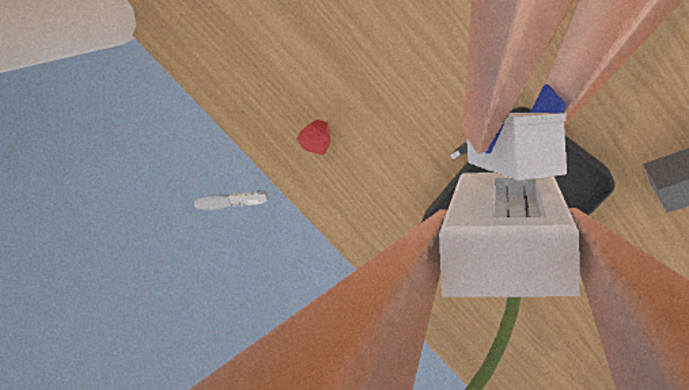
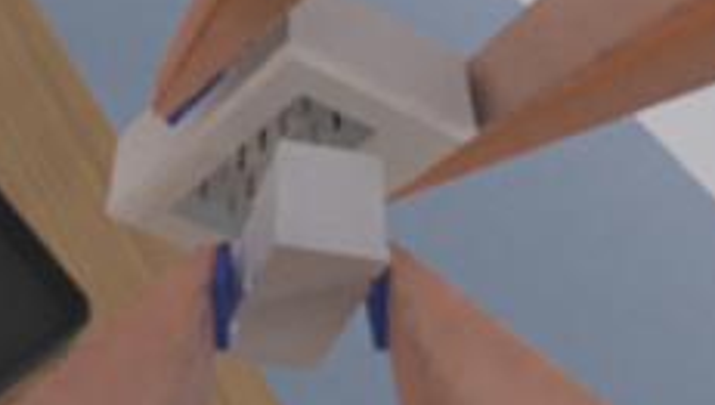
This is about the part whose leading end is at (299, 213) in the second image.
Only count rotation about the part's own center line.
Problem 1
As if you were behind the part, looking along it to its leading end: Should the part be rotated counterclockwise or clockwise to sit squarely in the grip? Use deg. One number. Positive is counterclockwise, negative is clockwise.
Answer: +14
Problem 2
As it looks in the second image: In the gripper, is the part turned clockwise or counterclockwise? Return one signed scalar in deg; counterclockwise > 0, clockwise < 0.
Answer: -14
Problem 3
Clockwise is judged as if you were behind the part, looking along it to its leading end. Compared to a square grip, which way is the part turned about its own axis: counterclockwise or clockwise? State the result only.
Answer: Clockwise
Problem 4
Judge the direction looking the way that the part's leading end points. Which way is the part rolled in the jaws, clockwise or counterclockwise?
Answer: Clockwise
